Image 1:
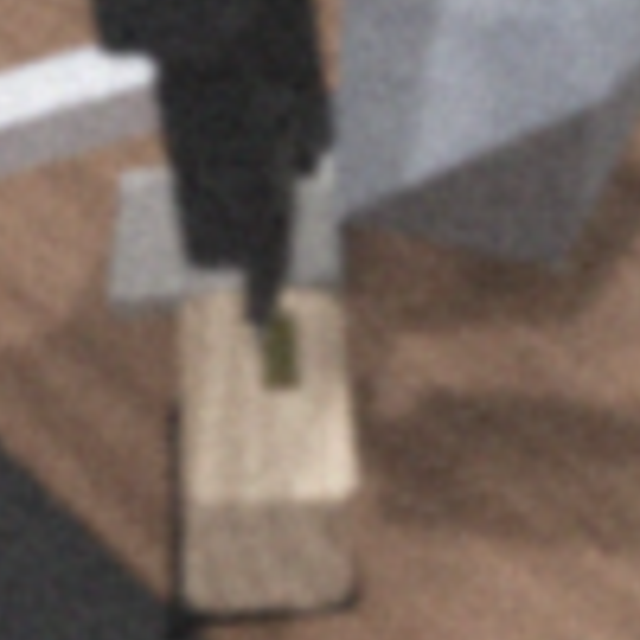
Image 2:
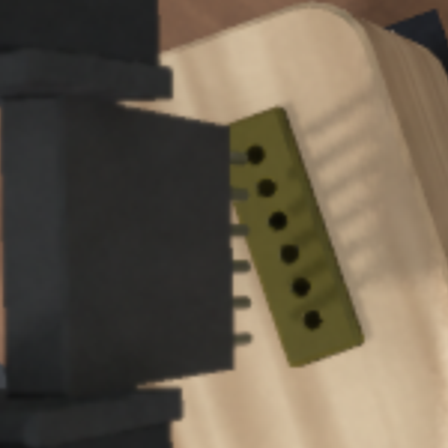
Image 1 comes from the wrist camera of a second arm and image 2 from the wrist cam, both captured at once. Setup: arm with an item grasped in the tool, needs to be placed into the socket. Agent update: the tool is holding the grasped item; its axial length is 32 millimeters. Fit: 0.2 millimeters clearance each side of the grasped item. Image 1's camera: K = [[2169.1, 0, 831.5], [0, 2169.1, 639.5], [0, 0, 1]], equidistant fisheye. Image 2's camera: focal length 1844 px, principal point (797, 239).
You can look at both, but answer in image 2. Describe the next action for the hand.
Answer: Twist the item 18° counterclockwise, as seen from its tail end. Shift the item 0.9 mm up in the image and 1.8 mm towards the camera. Then slide it straight in.
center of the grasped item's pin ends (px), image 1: (267, 332)
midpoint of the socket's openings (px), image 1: (280, 346)
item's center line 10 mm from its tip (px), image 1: (269, 281)
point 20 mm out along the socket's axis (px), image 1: (283, 244)
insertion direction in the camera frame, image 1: [-0.19, 0.68, 0.71]
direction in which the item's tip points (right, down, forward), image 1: [-0.19, 0.68, 0.71]
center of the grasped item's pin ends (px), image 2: (243, 248)
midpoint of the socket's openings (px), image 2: (283, 237)
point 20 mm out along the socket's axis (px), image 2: (175, 233)
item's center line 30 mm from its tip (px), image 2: (49, 246)
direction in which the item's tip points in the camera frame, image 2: [0.05, 0.01, 1.00]
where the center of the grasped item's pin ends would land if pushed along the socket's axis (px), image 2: (258, 249)
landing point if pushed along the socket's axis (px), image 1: (267, 347)
